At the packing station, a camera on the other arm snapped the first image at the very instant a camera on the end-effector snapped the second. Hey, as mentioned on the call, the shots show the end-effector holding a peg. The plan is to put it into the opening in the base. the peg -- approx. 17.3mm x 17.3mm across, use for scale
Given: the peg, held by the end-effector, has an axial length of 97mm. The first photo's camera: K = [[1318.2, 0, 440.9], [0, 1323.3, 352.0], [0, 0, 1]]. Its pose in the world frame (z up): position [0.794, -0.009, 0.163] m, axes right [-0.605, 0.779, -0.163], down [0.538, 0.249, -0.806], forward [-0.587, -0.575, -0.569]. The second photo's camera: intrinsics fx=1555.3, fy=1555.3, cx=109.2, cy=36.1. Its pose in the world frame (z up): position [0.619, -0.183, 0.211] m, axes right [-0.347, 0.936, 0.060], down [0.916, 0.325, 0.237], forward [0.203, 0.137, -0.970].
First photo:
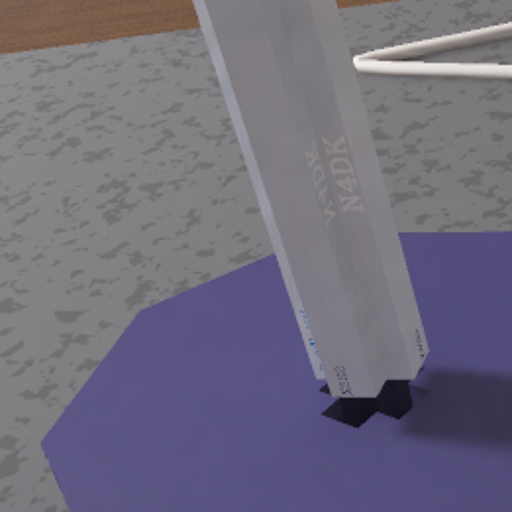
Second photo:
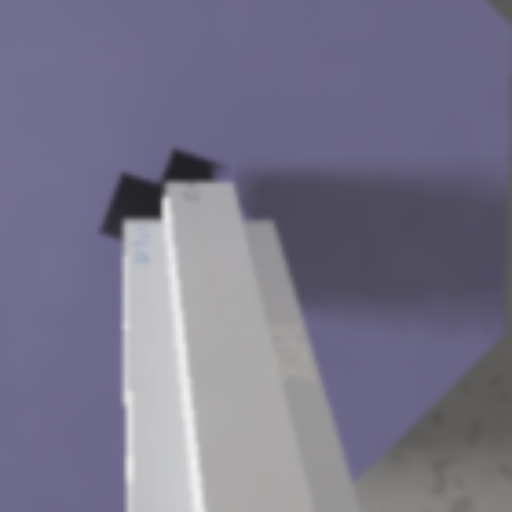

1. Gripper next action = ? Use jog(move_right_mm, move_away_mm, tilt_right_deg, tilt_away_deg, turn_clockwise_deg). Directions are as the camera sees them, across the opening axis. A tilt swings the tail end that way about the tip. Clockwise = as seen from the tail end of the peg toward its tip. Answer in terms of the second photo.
jog(-1.2, -1.6, 3, 2, 20)
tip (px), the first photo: (373, 366)
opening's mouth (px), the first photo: (373, 390)
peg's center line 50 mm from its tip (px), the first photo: (288, 81)
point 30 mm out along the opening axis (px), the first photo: (336, 236)
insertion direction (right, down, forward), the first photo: [0.16, 0.81, 0.57]
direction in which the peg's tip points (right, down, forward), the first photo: [0.21, 0.82, 0.54]
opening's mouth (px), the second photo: (179, 224)
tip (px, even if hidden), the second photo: (197, 251)
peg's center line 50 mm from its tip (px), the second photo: (230, 458)
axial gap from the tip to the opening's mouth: 5.9 mm
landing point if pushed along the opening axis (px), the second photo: (192, 233)
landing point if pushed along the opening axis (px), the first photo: (380, 395)

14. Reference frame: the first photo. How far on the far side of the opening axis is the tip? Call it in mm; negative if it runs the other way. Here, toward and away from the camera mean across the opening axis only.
-1.8

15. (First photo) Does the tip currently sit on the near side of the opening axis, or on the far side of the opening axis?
near side
